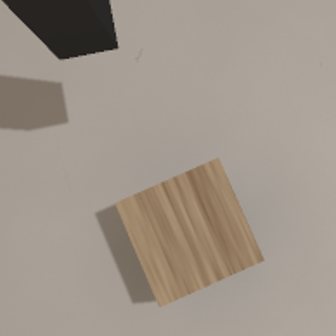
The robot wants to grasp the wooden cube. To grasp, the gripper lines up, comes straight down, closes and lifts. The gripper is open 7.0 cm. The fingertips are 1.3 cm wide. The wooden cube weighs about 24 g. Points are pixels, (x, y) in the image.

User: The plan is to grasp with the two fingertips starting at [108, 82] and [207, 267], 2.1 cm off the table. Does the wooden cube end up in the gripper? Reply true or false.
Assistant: false
